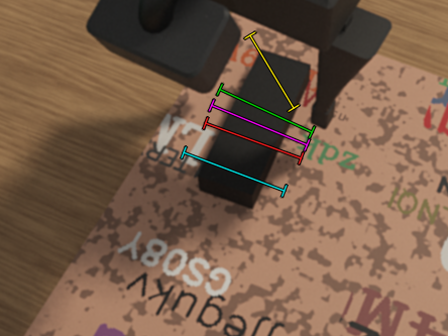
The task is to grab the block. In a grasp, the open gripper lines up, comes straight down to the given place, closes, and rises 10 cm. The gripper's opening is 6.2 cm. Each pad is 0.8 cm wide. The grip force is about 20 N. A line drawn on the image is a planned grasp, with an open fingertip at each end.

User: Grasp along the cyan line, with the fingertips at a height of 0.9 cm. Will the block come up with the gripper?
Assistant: Yes.
